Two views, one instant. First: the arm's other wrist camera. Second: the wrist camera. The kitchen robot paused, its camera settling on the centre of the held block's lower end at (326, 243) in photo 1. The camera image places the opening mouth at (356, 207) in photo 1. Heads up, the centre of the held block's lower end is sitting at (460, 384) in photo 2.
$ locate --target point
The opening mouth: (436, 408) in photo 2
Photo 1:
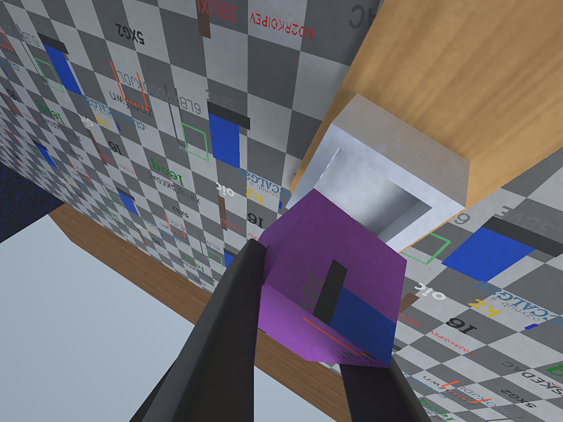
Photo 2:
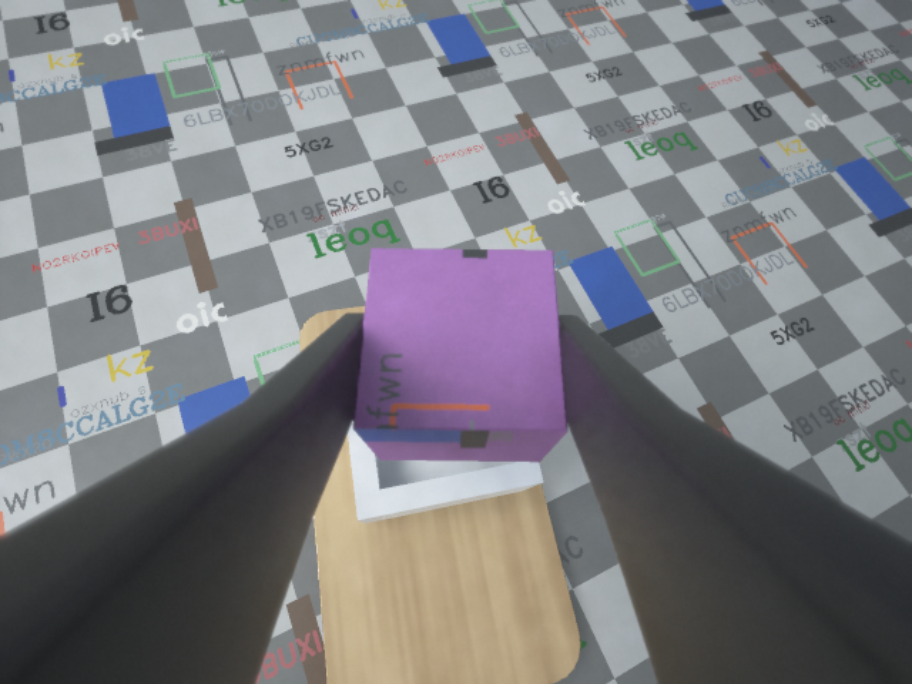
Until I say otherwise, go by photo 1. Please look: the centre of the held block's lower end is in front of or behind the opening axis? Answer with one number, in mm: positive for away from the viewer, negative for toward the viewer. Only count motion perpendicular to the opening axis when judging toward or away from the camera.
-1.9
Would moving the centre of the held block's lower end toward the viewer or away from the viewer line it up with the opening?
away
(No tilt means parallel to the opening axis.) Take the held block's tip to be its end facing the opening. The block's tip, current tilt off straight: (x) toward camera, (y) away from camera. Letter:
x
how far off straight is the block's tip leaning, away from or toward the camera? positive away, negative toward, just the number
-3°
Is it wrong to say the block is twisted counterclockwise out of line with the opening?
Yes
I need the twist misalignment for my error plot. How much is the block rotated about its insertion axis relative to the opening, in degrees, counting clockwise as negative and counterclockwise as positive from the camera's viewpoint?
-12°
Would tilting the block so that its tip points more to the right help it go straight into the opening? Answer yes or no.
yes
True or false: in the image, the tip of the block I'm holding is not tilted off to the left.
False
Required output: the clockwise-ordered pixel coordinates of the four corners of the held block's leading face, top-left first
(263, 231), (314, 187), (407, 259), (334, 282)
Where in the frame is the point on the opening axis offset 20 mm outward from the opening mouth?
(340, 240)
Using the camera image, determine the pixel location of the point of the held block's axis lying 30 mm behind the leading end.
(294, 321)
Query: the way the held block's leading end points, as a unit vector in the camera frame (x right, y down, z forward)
[0.41, -0.70, 0.58]
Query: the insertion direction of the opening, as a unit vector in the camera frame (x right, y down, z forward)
[0.48, -0.63, 0.61]
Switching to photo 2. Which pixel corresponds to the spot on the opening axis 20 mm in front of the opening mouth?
(441, 389)
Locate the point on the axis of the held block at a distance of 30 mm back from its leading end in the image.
(461, 337)
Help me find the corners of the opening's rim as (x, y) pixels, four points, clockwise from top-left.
(361, 356), (486, 338), (515, 462), (379, 489)
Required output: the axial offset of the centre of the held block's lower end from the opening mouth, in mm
26.0 mm
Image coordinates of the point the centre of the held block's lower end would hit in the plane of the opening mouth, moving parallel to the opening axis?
(451, 409)
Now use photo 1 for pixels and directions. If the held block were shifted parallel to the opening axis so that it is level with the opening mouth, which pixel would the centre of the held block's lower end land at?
(349, 200)
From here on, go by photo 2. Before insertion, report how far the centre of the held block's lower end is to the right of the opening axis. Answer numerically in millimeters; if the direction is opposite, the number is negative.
4.4
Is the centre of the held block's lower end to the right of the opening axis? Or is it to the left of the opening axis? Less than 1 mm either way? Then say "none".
right
